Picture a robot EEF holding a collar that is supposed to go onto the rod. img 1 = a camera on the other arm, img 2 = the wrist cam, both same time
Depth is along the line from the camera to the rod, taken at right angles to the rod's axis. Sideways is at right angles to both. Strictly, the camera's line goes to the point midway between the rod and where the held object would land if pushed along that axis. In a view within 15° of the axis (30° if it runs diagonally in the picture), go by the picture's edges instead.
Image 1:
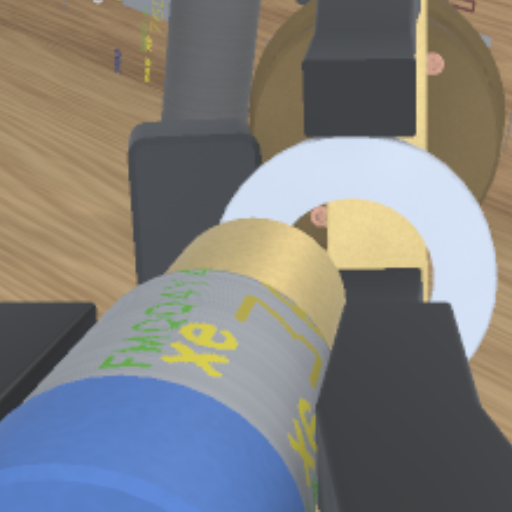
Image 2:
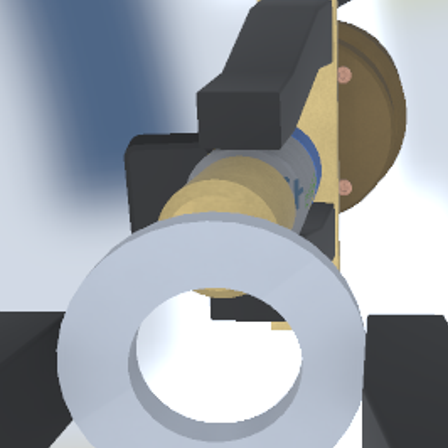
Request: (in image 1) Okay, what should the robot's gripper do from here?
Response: Tilt the collar's rear end 3 deg left and 6 deg to the near side, pivoting on its leading end. Shift the collar 9.4 mm left and 0.9 mm to the near side. Then slide it straight on.
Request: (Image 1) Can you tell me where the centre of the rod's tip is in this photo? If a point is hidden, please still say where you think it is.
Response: (260, 296)
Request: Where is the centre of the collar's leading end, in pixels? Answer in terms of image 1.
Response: (353, 278)
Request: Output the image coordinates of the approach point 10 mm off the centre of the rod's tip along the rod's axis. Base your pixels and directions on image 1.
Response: (276, 267)
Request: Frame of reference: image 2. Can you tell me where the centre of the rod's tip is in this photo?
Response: (215, 244)
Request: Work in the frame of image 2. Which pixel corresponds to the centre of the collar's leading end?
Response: (220, 351)
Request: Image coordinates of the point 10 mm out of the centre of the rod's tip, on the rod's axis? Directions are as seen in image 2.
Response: (199, 266)
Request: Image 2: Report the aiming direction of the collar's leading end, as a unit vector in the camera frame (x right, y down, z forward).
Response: [-0.10, -0.29, 0.95]
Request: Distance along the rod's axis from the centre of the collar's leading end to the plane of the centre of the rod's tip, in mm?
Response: 18.8 mm
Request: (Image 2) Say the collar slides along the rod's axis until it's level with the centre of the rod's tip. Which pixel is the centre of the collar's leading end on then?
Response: (247, 296)
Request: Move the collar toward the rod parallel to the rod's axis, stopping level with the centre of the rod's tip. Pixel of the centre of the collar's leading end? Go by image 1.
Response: (337, 334)
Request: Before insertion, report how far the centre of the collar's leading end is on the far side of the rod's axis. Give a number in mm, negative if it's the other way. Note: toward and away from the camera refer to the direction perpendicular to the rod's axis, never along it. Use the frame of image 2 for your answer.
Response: 4.8
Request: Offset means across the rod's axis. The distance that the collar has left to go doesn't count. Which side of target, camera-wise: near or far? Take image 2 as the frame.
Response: Far.
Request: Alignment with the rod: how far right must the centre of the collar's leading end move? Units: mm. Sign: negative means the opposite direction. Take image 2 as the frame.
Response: -8.2
